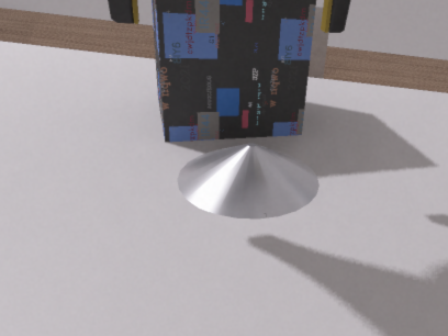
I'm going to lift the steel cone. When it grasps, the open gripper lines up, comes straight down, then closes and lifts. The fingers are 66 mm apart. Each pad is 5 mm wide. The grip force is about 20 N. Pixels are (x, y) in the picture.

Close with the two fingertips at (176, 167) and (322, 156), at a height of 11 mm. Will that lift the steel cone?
No.
